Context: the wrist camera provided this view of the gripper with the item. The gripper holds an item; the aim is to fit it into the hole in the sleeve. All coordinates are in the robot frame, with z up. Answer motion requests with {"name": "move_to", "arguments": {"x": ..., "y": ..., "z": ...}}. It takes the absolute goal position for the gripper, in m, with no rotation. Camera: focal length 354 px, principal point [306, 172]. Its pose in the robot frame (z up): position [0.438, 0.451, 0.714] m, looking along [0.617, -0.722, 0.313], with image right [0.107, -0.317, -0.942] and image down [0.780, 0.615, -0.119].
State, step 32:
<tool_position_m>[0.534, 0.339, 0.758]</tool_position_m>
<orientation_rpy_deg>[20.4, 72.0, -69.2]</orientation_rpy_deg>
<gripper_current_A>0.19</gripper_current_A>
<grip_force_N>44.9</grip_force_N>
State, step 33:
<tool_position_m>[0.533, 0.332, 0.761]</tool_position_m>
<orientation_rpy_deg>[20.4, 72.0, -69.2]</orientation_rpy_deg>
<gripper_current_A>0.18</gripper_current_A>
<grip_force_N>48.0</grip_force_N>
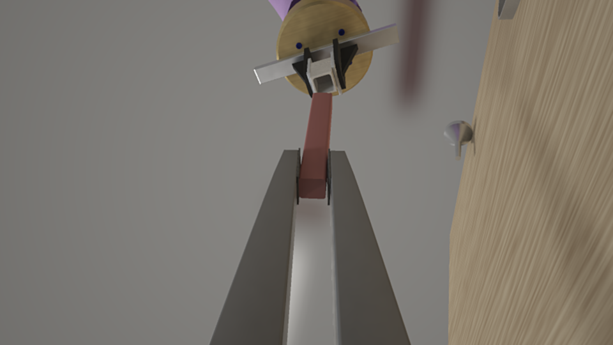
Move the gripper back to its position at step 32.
{"name": "move_to", "arguments": {"x": 0.534, "y": 0.339, "z": 0.758}}
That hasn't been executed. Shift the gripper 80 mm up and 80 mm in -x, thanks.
{"name": "move_to", "arguments": {"x": 0.453, "y": 0.332, "z": 0.841}}
